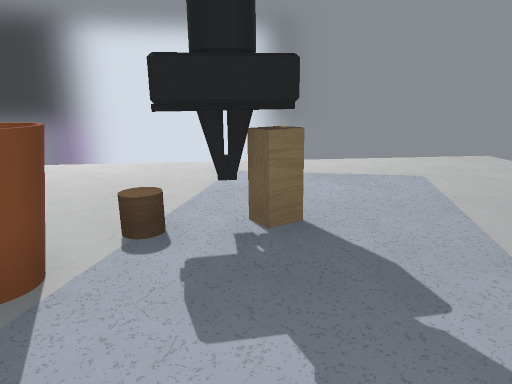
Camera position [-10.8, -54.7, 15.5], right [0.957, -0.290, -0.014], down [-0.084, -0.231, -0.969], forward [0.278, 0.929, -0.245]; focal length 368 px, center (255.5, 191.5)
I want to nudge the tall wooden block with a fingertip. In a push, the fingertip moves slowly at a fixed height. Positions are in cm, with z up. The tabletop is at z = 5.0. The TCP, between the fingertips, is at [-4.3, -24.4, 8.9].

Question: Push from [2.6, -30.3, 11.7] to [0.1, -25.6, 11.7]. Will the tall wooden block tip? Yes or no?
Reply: Yes
